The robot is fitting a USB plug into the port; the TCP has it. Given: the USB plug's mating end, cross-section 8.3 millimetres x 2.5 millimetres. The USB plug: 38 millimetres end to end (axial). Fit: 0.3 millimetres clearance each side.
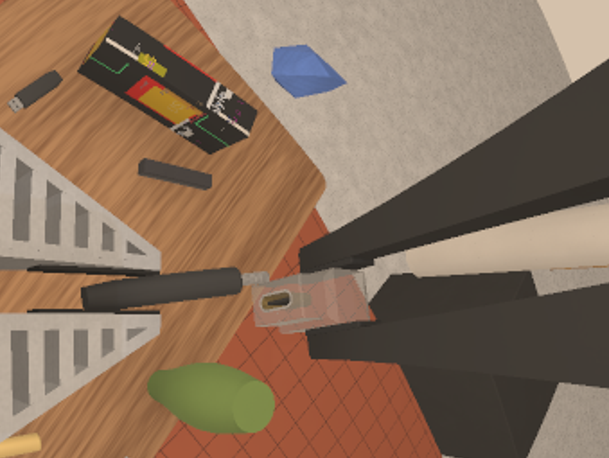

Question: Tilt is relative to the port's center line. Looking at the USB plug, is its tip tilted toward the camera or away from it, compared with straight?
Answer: toward
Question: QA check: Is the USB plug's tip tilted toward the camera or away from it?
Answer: The tip is tilted 17° toward the camera.
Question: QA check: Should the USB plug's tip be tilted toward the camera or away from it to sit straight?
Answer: The tip should be tilted 17° away from the camera.
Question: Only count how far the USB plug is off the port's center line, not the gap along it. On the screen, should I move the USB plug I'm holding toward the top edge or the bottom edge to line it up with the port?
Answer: bottom
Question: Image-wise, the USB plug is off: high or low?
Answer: High
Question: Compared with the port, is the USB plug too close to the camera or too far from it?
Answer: Too far
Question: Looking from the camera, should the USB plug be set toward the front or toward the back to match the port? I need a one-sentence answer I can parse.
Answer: It should be set toward the front.
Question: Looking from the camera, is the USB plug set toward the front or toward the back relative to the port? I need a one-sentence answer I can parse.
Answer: It is set toward the back.
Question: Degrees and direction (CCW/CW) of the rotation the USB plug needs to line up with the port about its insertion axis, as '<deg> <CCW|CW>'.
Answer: 8 CCW
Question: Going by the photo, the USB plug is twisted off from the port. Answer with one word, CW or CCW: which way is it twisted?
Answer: CW
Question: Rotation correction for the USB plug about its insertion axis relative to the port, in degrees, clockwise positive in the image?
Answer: -8
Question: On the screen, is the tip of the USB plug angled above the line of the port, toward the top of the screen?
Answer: Yes
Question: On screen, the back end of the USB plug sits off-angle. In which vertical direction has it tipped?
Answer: Down
